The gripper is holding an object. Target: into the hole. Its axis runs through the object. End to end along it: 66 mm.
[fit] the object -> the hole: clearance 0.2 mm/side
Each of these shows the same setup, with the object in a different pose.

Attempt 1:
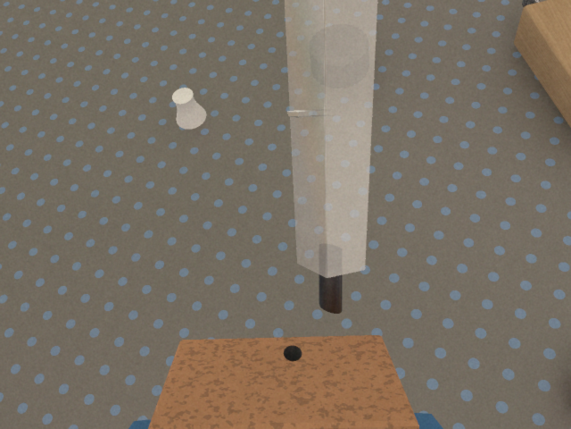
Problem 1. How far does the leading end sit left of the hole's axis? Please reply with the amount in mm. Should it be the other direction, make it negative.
-6.0
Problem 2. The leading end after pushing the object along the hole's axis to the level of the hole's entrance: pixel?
x=330, y=350
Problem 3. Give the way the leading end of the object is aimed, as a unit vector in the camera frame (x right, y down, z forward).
[0.02, 0.97, 0.23]

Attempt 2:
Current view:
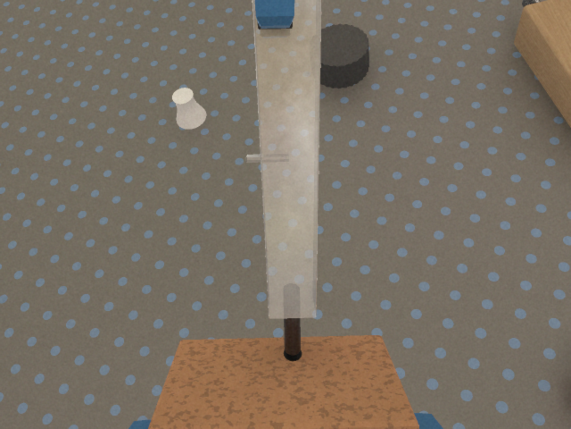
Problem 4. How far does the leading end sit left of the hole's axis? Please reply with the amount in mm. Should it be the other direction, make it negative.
0.0
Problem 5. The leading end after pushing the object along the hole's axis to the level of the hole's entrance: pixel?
x=292, y=353
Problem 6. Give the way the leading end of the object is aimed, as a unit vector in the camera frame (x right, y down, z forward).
[0.02, 0.97, 0.23]

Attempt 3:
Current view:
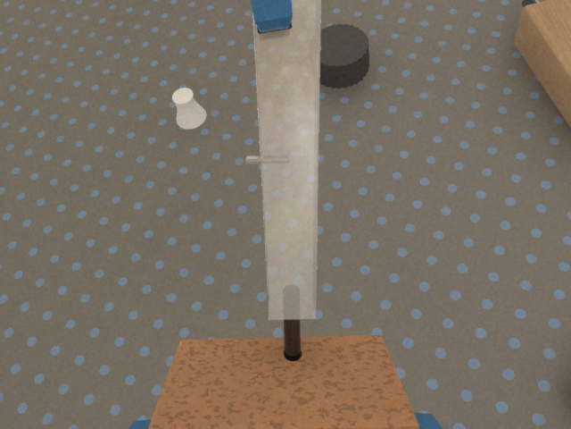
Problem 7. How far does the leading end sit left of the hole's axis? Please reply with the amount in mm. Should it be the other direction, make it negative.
0.0
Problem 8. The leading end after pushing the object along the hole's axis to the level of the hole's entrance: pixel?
x=292, y=352
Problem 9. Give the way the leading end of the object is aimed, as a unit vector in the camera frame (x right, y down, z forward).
[0.02, 0.97, 0.23]

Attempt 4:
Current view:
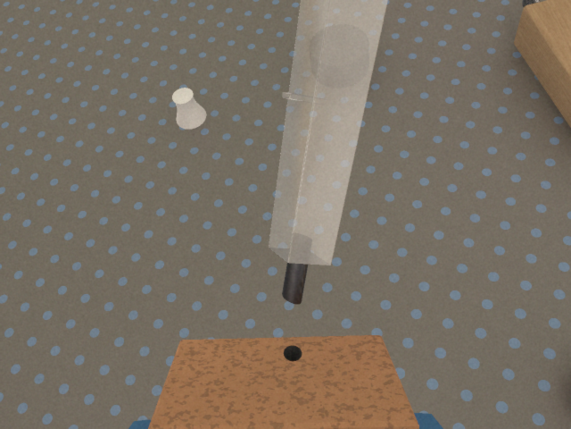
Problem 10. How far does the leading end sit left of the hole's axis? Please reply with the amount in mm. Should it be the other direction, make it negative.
0.0
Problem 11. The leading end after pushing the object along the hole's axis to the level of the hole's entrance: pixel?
x=292, y=353
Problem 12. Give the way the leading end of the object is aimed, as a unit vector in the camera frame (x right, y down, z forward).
[-0.16, 0.97, 0.18]

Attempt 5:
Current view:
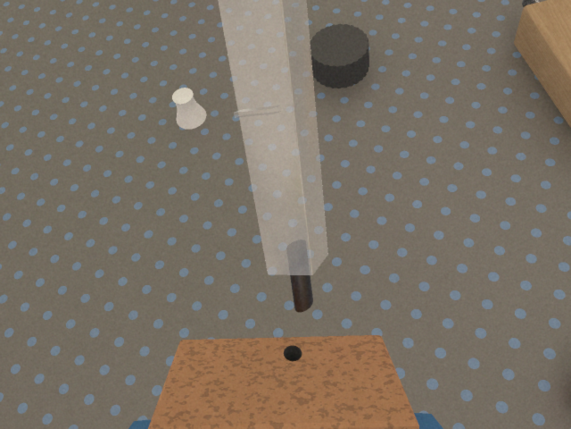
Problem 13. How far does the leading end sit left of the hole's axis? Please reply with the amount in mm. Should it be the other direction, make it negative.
-1.9
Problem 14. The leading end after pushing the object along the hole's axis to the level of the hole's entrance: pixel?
x=304, y=353
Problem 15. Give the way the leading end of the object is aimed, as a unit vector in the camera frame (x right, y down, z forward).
[0.13, 0.95, 0.28]

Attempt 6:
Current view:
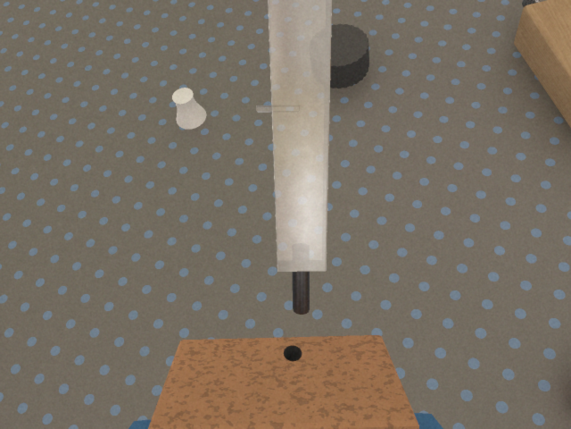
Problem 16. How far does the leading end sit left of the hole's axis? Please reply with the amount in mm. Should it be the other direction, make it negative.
-1.4
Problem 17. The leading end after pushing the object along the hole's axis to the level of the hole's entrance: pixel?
x=301, y=358
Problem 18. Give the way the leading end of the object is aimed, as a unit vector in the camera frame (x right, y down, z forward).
[0.01, 0.99, 0.12]

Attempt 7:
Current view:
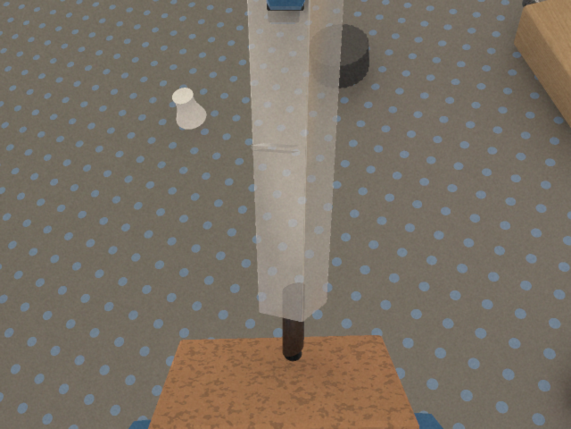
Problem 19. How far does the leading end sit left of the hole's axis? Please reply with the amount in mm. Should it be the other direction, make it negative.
-0.1
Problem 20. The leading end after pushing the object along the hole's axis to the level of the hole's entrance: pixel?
x=293, y=364
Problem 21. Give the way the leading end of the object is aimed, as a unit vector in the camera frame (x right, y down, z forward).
[0.00, 0.97, 0.24]

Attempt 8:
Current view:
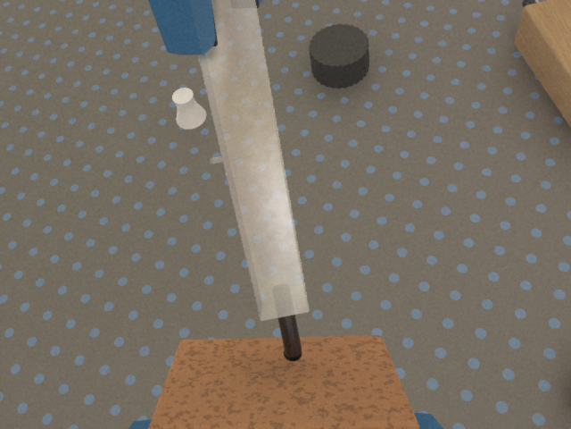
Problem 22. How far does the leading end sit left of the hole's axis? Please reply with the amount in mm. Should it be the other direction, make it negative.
-0.1
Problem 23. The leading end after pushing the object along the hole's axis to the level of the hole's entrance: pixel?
x=293, y=366
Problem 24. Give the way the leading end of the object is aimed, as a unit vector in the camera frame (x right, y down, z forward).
[0.19, 0.97, 0.14]
